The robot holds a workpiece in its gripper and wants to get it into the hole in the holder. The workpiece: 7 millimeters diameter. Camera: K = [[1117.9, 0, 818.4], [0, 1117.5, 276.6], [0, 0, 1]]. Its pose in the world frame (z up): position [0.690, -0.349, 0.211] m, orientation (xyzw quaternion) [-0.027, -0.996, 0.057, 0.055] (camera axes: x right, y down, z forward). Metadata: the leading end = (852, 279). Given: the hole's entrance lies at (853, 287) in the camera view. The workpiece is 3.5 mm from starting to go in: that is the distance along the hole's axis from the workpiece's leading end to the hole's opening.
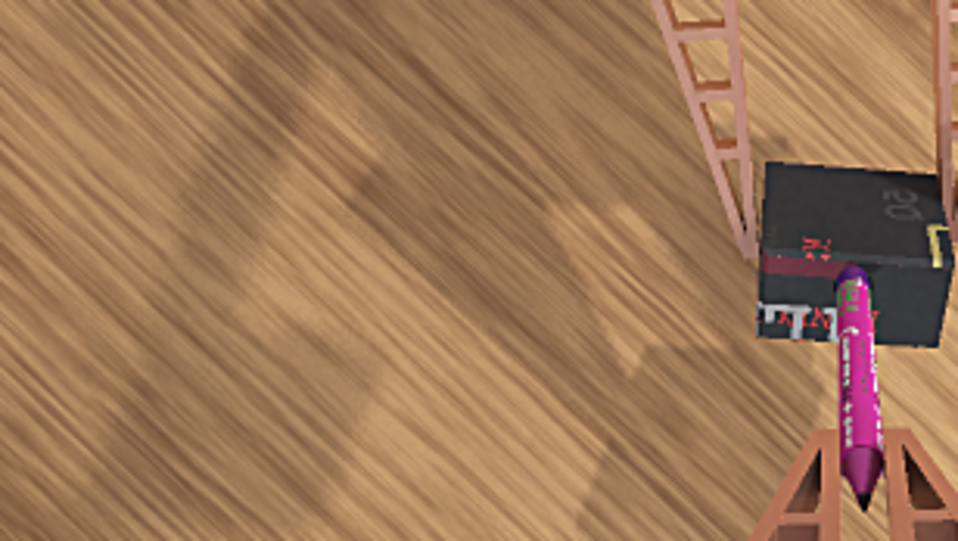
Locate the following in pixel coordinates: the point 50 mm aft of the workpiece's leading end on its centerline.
(857, 370)
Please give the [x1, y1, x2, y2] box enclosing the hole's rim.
[834, 271, 872, 302]
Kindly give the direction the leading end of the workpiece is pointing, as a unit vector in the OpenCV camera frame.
[0.01, -0.33, 0.94]
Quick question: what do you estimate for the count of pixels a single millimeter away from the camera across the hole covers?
3.6
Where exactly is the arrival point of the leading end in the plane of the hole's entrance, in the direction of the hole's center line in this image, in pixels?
(851, 270)
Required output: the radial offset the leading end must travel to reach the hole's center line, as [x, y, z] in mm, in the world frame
[-0.6, 3.4, -2.9]
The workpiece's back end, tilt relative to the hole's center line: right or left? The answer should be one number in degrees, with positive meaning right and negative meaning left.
-1
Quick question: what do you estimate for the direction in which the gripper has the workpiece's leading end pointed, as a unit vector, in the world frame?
[-0.13, -0.43, -0.89]
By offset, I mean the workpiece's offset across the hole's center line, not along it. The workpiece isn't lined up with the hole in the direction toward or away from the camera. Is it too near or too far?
Too near
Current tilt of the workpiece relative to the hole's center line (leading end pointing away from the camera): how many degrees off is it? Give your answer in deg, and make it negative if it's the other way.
+15
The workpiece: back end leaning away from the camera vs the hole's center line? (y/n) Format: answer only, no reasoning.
No
